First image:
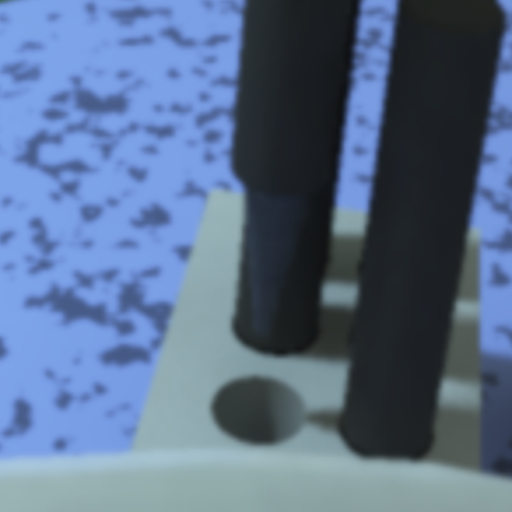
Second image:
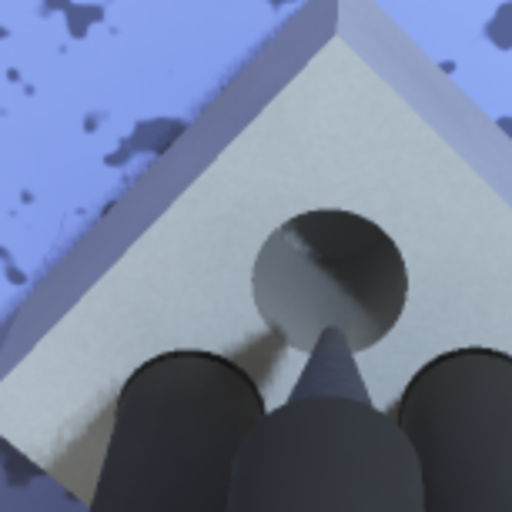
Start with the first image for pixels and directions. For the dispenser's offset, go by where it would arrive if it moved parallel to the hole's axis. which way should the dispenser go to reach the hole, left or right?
right
